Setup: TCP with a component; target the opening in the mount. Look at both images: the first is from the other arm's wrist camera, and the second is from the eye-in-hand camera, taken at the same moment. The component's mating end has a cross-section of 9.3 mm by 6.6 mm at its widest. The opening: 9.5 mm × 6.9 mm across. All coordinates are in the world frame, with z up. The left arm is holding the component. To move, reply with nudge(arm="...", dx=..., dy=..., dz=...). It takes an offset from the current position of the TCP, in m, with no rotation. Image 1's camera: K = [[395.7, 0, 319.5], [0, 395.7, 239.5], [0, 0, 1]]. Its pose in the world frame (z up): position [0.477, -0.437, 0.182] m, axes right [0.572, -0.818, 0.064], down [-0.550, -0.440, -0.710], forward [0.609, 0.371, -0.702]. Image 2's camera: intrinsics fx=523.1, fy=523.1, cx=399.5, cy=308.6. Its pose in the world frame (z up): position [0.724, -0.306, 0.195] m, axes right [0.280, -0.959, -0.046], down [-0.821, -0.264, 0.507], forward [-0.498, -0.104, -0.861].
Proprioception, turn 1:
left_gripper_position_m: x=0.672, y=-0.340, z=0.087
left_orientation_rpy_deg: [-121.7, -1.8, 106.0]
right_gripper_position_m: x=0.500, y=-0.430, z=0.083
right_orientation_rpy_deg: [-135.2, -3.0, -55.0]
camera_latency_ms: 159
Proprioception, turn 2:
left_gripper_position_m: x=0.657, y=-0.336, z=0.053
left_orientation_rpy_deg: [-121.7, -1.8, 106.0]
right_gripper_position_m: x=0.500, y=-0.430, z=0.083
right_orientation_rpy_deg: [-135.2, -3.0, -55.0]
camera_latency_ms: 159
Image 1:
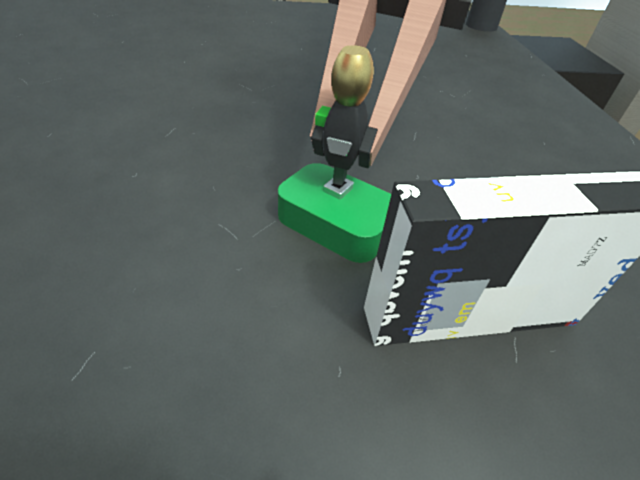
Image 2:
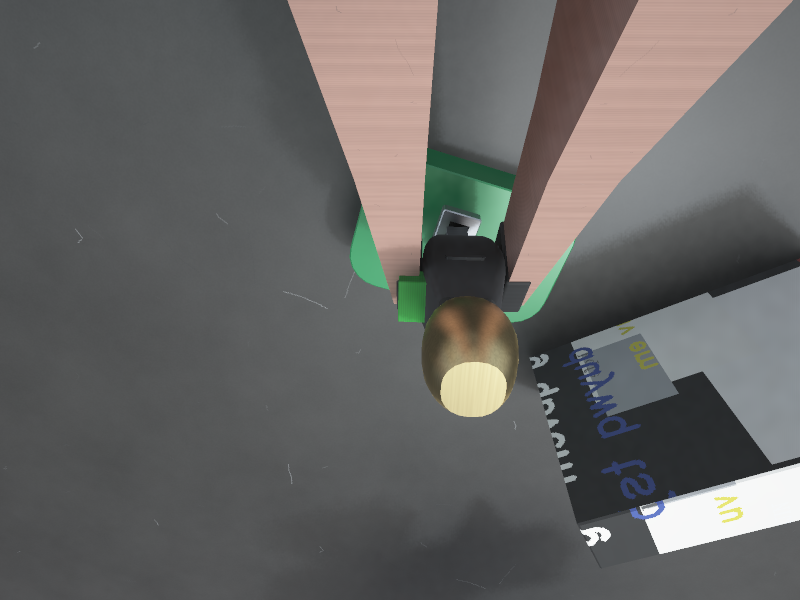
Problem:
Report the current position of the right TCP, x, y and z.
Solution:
x=0.500, y=-0.430, z=0.083
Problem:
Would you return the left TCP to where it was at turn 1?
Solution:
nudge(arm="left", dx=0.015, dy=-0.004, dz=0.034)
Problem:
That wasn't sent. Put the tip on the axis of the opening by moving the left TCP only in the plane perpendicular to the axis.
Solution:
nudge(arm="left", dx=0.000, dy=0.000, dz=0.000)
